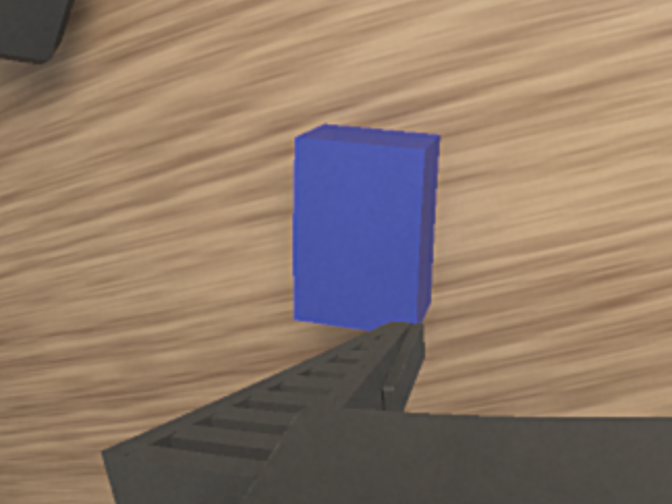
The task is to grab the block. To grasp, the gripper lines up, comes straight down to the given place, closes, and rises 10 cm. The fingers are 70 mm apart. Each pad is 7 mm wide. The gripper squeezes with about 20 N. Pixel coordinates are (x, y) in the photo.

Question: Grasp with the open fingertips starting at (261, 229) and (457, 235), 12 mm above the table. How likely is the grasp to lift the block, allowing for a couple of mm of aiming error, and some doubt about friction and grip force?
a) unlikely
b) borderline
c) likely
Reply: c
